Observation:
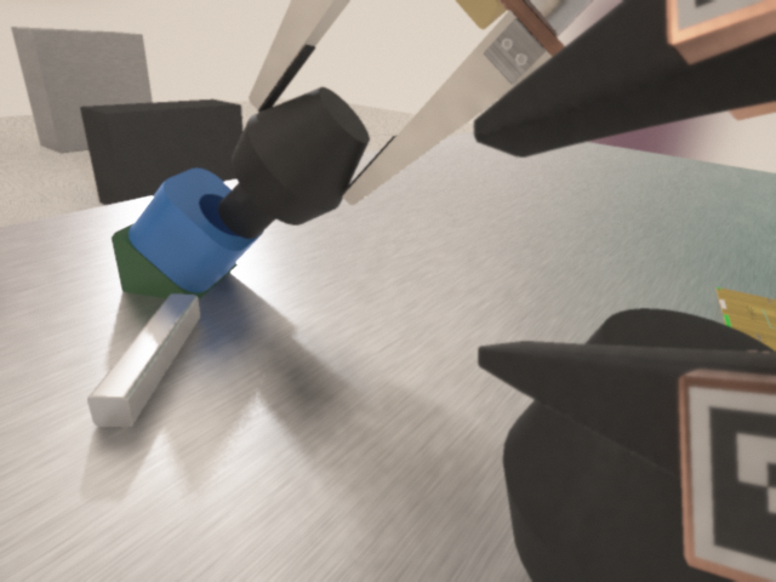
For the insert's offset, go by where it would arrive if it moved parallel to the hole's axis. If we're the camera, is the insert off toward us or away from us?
away from us

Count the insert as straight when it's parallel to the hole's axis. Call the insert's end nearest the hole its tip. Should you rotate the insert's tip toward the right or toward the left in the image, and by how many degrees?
Toward the right, 3.6°

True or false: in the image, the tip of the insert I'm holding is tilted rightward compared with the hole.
False

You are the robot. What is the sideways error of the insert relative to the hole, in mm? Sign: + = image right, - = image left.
+6.8 mm
